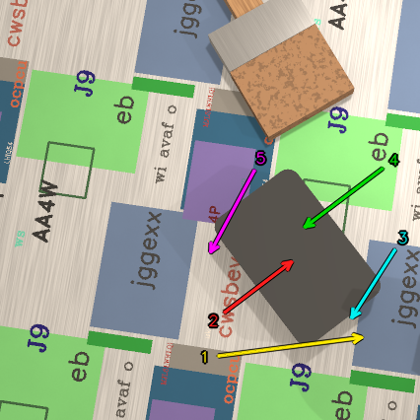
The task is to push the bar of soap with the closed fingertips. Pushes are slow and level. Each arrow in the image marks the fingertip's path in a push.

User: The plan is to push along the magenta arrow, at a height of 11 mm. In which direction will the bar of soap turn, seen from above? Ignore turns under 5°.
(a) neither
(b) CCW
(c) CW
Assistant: b
